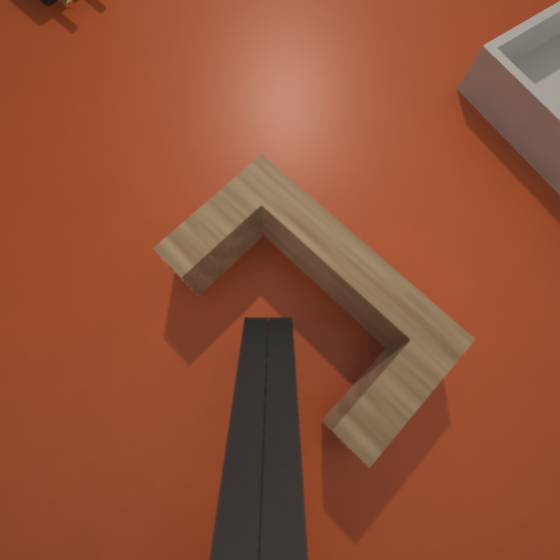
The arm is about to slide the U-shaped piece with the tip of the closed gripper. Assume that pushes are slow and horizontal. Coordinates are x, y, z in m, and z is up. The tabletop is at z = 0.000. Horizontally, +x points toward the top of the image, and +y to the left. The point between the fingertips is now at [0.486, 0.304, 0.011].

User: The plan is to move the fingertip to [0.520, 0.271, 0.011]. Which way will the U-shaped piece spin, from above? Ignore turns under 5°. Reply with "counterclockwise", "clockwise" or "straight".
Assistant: straight

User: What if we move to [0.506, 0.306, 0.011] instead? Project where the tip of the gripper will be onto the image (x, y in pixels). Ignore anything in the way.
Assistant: [265, 288]
